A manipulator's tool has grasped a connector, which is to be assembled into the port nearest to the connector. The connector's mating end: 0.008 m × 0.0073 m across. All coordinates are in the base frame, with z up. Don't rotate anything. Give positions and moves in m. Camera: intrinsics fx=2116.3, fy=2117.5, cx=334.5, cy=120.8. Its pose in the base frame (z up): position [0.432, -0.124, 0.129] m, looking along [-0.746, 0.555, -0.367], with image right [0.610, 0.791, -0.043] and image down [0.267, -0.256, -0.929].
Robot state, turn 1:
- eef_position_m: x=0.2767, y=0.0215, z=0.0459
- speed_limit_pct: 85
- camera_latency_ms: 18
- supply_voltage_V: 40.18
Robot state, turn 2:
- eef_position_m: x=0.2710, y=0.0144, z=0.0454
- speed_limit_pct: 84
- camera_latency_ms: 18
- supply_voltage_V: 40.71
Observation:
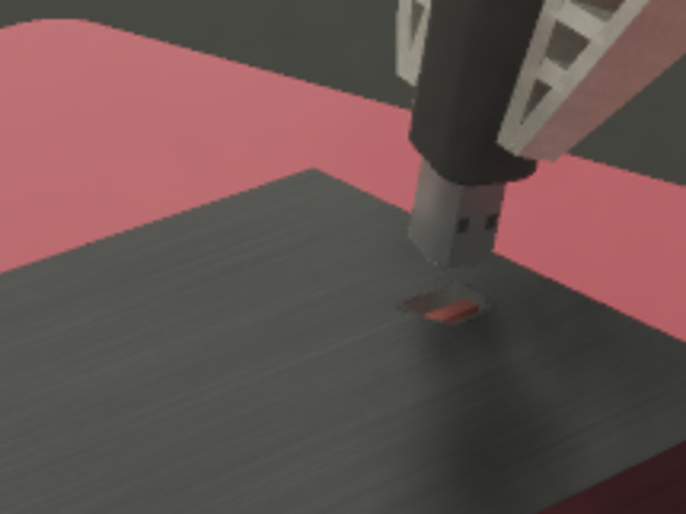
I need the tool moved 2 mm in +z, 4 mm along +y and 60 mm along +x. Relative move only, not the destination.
x=0.0600, y=0.0040, z=0.0020
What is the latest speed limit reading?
84%
